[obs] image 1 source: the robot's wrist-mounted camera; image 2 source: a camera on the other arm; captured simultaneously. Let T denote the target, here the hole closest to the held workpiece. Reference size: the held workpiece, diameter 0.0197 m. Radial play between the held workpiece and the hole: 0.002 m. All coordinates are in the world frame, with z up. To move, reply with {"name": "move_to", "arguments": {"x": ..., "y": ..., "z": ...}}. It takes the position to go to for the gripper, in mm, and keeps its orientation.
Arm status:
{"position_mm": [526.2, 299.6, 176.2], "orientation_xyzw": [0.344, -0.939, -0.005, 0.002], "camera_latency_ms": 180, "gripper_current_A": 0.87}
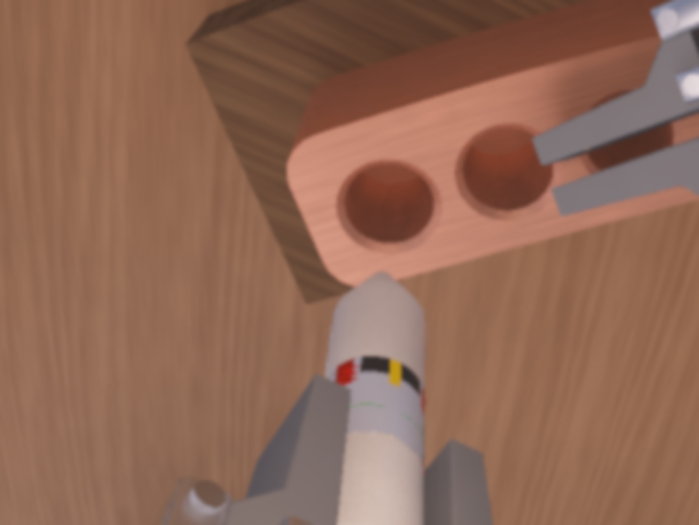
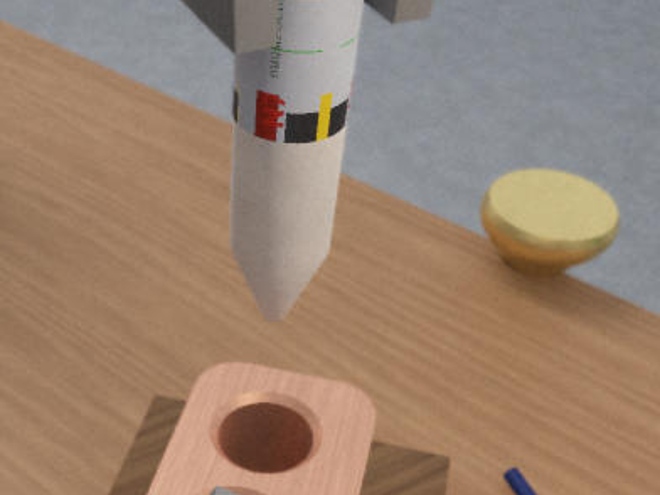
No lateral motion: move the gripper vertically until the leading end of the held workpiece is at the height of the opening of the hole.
{"name": "move_to", "arguments": {"x": 526.2, "y": 299.6, "z": 140.4}}
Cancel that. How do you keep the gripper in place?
{"name": "move_to", "arguments": {"x": 526.2, "y": 299.6, "z": 176.2}}
